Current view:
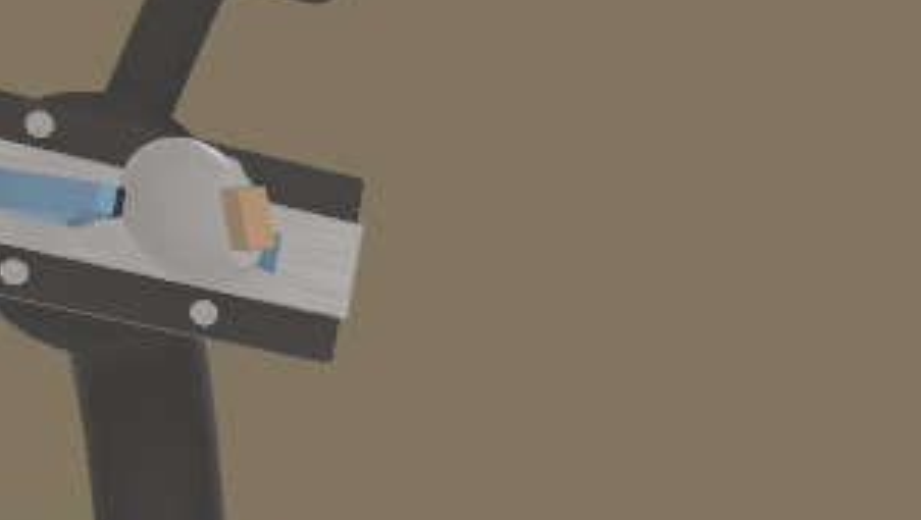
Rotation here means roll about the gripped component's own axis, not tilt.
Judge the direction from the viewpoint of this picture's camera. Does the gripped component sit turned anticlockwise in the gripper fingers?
yes
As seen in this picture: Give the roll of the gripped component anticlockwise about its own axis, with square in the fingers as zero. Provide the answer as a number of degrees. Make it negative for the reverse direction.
+21
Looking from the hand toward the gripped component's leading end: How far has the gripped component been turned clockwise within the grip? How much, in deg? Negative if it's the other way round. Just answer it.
+21
